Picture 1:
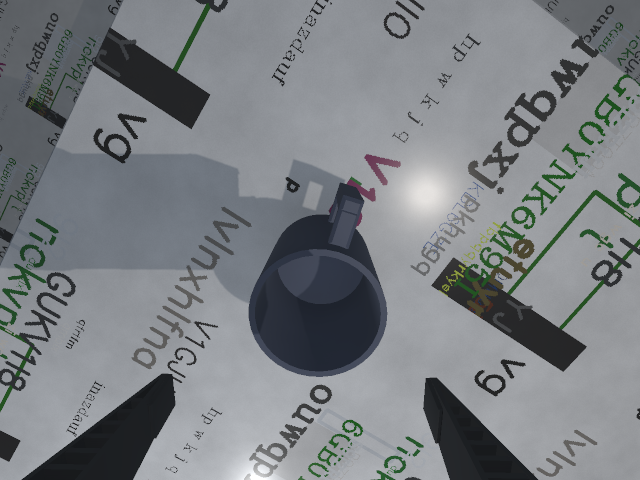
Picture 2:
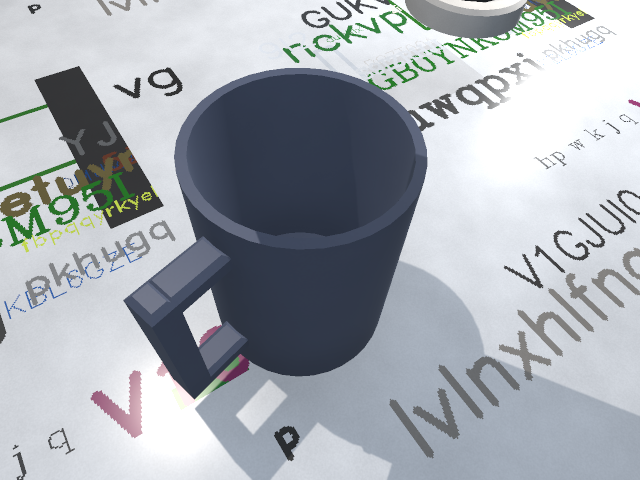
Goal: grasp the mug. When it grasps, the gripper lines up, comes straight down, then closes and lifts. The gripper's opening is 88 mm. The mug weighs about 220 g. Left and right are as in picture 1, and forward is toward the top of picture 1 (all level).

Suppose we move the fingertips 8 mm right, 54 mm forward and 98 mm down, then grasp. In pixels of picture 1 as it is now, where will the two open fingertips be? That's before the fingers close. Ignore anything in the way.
(246, 197) and (402, 198)

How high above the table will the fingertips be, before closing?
73 mm

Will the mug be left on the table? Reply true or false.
false
